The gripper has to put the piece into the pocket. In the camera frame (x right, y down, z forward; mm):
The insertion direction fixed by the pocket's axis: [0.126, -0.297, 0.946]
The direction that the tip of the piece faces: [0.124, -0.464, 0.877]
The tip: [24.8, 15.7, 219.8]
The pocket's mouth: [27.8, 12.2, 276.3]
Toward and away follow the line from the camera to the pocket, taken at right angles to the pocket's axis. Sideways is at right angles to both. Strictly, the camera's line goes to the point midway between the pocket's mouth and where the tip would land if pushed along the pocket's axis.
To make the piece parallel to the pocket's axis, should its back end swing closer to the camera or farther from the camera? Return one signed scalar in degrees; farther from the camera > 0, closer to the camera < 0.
-10
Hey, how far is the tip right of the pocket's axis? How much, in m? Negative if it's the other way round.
+0.0034
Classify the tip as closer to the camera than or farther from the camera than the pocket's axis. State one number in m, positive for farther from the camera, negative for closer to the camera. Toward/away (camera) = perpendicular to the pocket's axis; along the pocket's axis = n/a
-0.0138
